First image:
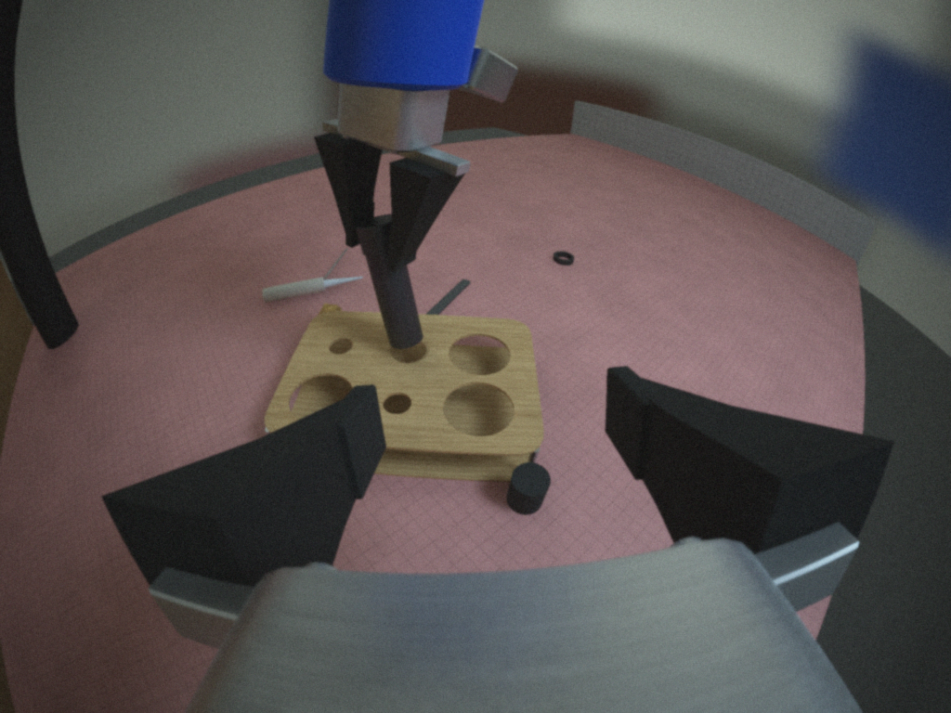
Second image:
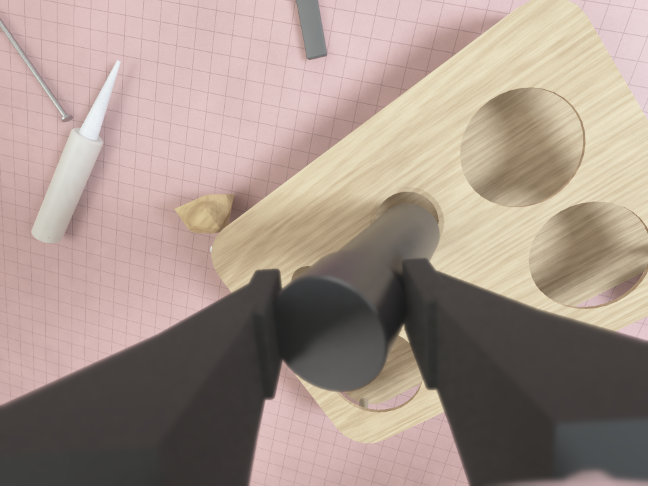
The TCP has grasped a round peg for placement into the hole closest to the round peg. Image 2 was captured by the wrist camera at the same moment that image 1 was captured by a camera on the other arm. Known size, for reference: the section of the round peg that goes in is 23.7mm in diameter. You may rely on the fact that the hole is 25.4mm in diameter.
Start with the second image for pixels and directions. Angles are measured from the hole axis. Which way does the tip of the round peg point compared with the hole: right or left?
Right

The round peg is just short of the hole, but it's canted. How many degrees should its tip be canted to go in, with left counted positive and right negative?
+13°

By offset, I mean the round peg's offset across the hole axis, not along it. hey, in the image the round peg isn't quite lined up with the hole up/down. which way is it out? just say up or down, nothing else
down

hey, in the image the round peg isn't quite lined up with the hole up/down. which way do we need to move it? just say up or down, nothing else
up

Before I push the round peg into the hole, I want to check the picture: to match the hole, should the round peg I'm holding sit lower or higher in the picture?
higher
